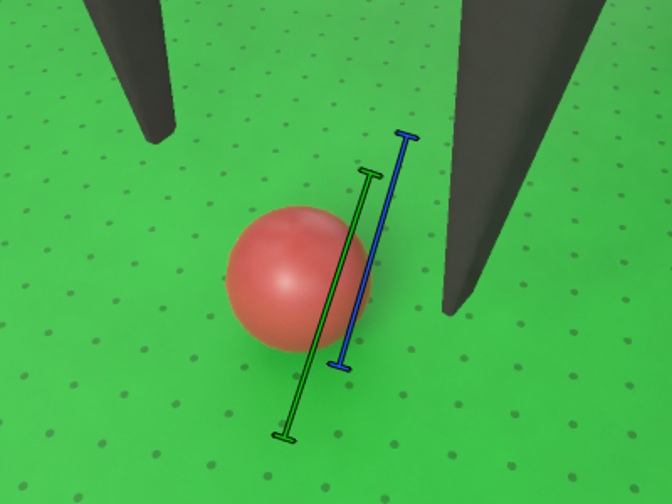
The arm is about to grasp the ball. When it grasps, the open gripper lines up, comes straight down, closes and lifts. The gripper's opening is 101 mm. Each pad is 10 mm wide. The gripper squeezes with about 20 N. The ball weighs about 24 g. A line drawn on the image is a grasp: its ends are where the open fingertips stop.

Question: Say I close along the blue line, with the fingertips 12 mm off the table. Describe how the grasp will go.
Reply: A finger catches its edge, and pushes it aside.
